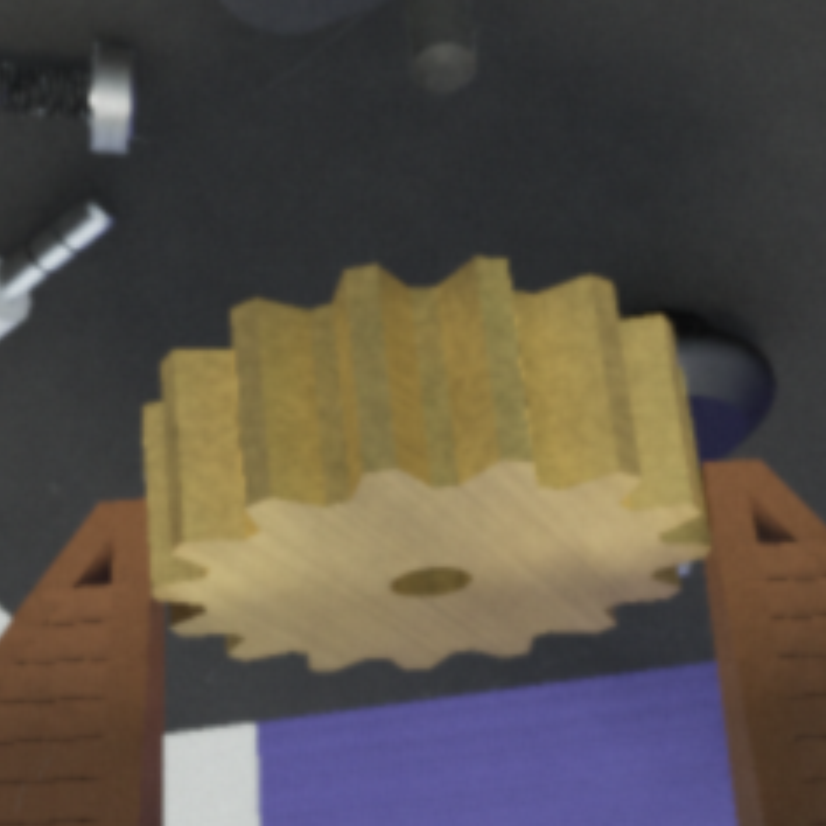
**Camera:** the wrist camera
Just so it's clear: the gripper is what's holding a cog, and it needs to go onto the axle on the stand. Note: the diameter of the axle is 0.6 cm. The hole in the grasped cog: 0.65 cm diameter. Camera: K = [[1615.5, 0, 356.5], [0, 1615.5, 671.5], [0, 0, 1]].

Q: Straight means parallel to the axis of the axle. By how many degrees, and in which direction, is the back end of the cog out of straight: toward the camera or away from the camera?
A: 5°, away from the camera
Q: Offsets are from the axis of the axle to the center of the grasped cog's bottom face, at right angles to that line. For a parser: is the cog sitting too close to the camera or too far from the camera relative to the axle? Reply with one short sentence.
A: It is too close to the camera.
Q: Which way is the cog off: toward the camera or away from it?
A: Toward the camera, 1.4 mm.
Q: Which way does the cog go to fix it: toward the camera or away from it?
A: Away from the camera, 1.4 mm.
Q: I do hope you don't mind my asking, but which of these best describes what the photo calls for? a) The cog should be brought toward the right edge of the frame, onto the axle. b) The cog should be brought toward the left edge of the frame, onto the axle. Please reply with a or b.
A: a
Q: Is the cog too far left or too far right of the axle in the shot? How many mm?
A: Left, 5.2 mm
